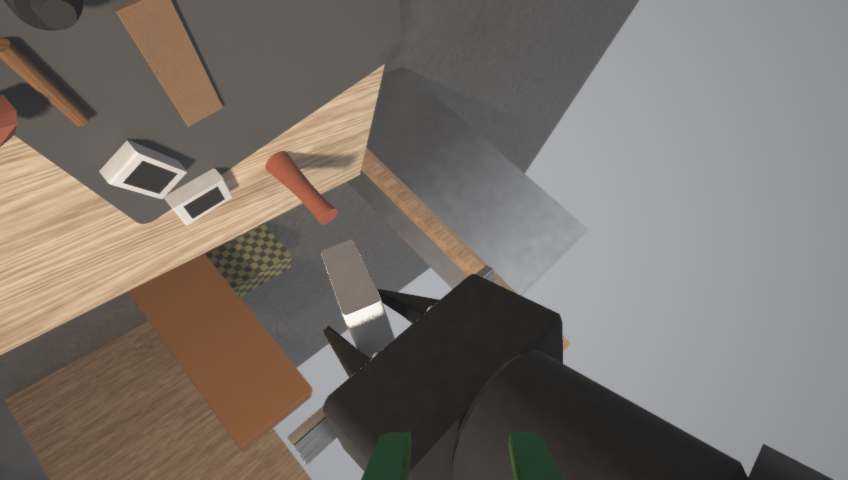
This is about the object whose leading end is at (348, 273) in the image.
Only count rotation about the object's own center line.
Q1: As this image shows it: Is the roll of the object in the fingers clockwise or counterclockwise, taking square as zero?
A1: clockwise
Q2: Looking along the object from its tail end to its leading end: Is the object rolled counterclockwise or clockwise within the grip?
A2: counterclockwise
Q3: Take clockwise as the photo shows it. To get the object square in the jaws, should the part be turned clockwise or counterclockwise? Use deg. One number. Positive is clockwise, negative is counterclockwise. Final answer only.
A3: -23
